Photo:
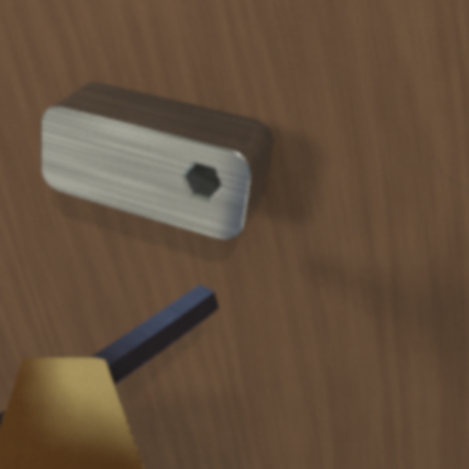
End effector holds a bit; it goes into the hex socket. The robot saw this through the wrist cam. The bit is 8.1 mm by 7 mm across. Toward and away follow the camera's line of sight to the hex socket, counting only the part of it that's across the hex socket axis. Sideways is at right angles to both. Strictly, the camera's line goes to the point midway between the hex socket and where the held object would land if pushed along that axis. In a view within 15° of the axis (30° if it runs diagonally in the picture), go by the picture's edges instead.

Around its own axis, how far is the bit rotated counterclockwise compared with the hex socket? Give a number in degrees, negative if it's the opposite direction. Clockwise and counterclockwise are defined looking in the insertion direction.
0
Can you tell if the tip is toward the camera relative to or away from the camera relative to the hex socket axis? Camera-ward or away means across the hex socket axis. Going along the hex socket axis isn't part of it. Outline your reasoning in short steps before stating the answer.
Tip at (205,299), hex socket at (202,182)
Gap along the axis ≈ 10.7 mm
Pushed straight in, it lands at (221,275)
Its miss has a component of 64.2 px away from the camera
Scale that way ≈ 3.53 px/mm
Offset = 64.2 / 3.53 = 18.2 mm
Answer: Away
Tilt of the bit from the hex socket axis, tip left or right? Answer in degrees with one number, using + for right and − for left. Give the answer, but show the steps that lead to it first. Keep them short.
Tip at (205,299)
30 mm back along its center line: (120,359)
If it were straight, that would be at (150,382)
The difference has a component of 37.3 px left
At about 5.04 px/mm, that's 37.3 / 5.04 = 7.4 mm
Its back end leans asin(7.4 / 30) = 14° that way, so its tip points right
Answer: 14
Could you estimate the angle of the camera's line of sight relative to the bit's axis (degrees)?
43
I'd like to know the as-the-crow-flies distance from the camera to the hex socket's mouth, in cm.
16.8 cm
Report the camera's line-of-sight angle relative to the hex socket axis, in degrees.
33
